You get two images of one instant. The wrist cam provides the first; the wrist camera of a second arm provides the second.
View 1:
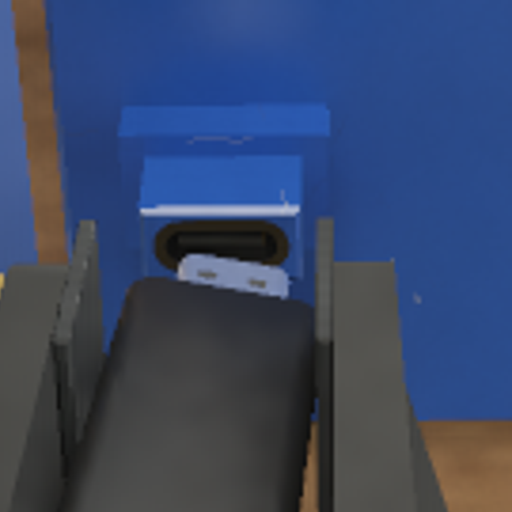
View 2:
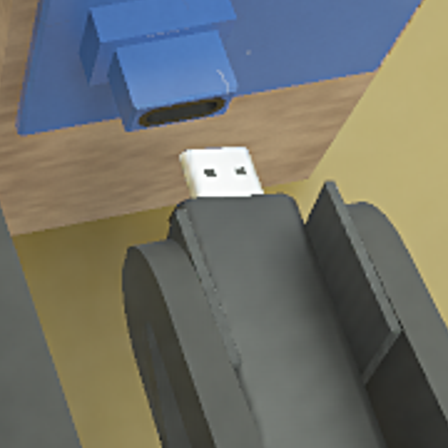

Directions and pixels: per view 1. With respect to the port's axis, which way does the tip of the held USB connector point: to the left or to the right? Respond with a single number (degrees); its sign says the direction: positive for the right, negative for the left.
4.2
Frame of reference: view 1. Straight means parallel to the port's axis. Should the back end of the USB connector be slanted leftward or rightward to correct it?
It should be slanted rightward.
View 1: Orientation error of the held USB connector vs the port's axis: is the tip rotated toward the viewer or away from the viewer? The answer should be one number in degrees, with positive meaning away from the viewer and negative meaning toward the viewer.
7.0
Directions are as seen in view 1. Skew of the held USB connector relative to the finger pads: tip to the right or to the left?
Right
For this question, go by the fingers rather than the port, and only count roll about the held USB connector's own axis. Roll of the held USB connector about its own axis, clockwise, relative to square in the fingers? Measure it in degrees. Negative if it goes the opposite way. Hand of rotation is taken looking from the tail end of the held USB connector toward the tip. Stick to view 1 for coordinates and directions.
9.6
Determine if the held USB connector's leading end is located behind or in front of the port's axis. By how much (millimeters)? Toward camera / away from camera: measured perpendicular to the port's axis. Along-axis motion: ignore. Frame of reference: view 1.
In front, 2 mm
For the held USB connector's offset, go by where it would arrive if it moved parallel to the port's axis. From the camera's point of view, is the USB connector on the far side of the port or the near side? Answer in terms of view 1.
The near side
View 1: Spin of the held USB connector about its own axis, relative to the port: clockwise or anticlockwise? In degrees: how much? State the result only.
Clockwise, 9.4 deg
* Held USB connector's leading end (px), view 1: [234, 274]
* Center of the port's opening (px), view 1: [221, 246]
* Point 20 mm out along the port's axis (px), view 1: [210, 402]
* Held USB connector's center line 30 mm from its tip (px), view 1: [186, 486]
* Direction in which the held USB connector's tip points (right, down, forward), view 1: [0.06, -0.46, 0.89]
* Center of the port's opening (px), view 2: [181, 111]
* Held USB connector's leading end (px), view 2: [213, 153]
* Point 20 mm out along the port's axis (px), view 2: [237, 273]
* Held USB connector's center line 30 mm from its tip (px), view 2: [298, 406]
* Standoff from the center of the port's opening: 6 mm
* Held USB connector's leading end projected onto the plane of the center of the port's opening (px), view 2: [195, 103]
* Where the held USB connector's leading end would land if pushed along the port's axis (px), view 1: [237, 227]
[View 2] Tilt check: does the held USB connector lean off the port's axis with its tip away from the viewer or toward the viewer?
Away
